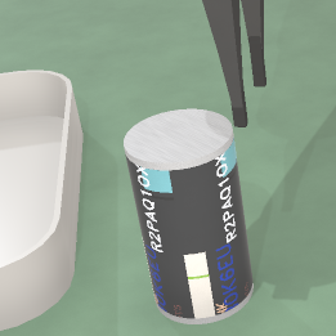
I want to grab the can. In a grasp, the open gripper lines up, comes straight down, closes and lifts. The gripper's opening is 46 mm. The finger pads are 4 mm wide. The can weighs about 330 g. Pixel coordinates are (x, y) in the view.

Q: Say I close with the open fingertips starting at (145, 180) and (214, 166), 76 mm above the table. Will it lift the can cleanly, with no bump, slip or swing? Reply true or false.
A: false
